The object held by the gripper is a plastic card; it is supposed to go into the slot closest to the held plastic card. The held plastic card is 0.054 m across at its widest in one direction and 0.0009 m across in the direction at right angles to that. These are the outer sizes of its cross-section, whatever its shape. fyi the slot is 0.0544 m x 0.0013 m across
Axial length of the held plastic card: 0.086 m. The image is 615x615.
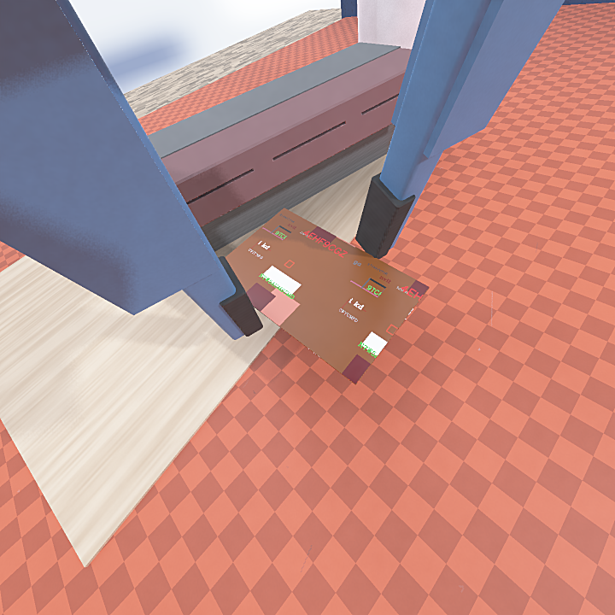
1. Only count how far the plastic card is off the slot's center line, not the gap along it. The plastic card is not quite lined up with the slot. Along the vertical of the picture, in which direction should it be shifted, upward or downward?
Upward
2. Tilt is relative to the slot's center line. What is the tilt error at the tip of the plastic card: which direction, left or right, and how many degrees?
Left, 15.6°
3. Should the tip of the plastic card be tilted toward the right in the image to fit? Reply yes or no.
yes
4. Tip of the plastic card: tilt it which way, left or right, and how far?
15.6° to the right
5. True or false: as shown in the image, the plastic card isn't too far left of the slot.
True
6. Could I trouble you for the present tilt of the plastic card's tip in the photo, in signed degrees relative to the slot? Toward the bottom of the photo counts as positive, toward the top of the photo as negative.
-5.4°
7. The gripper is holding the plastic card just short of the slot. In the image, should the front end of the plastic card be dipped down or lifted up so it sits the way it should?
down
